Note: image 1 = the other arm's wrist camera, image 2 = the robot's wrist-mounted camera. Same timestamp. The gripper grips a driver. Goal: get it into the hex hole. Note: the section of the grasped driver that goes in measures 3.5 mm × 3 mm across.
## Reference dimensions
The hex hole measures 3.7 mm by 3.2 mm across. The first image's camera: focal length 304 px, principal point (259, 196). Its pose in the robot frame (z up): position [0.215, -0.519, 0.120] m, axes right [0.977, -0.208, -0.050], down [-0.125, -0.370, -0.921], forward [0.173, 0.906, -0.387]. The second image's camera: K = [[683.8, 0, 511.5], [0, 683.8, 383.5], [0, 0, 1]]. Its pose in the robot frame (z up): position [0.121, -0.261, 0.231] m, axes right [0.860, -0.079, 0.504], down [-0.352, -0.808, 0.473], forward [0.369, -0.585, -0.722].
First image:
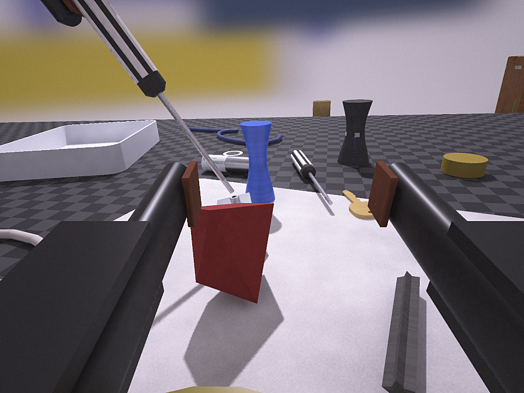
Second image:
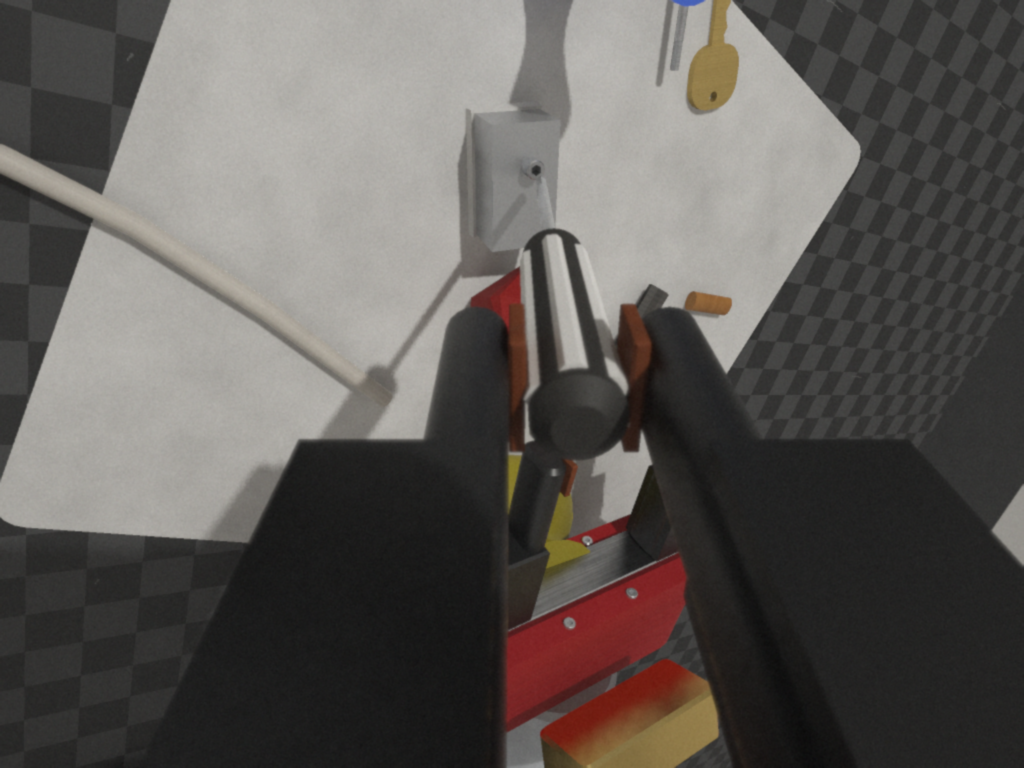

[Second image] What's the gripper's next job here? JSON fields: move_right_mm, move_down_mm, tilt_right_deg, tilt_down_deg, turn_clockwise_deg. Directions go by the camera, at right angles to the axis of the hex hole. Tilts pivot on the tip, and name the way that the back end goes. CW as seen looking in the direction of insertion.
{"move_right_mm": 0.2, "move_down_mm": -2.4, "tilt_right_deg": 21, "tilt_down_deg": 4, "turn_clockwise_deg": 0}
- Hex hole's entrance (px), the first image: (234, 196)
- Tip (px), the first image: (232, 192)
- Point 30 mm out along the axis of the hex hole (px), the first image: (222, 153)
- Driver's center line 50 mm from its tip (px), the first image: (183, 126)
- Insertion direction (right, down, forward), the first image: [0.22, 0.89, 0.39]
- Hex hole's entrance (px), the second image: (536, 170)
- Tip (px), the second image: (540, 181)
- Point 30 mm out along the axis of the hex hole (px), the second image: (575, 198)
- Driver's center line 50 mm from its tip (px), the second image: (547, 226)
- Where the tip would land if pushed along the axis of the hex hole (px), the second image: (535, 177)
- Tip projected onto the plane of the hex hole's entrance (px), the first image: (234, 198)
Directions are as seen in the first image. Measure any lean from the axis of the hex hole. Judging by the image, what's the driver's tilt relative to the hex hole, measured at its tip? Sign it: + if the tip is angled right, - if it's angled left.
20°
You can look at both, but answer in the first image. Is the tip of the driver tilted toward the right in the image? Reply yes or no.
yes
